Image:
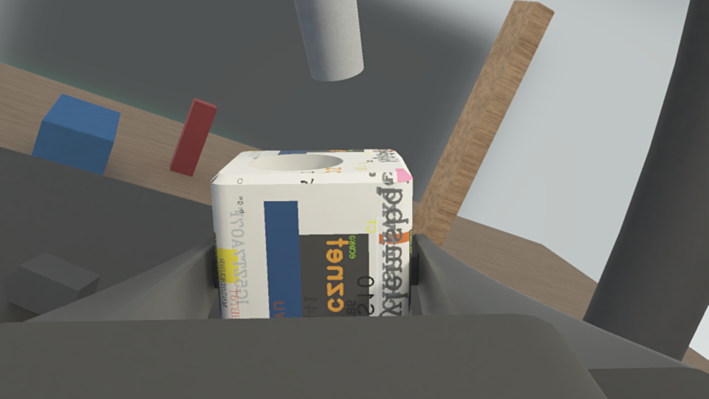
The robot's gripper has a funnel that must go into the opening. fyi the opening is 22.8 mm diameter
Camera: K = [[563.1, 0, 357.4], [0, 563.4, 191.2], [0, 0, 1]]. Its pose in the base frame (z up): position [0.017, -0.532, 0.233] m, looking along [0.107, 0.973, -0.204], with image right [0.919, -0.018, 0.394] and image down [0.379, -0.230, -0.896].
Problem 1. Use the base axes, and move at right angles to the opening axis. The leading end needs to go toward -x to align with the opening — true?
yes

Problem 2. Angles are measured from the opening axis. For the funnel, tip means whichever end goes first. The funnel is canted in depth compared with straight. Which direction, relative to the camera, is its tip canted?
Away from the camera

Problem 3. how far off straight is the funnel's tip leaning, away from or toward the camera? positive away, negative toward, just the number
+18°

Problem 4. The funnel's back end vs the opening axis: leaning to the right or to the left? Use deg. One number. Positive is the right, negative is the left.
-9

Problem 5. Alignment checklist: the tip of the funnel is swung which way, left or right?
right

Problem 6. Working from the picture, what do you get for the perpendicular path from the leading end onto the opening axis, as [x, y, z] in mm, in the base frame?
[-9.6, 7.9, -4.2]

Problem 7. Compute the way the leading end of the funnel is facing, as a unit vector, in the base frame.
[0.50, 0.31, -0.80]

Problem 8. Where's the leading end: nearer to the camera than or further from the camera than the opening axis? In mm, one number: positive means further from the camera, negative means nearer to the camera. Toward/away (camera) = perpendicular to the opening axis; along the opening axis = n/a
-8.5

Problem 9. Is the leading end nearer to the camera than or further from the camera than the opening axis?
nearer

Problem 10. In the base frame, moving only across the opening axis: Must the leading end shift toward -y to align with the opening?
no
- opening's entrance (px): (296, 161)
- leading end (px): (337, 71)
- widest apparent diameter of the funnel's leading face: 53 px
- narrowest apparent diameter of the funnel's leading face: 18 px
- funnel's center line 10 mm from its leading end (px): (329, 25)
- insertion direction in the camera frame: [0.01, 0.97, 0.23]
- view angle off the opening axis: 80°
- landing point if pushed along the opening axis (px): (339, 167)
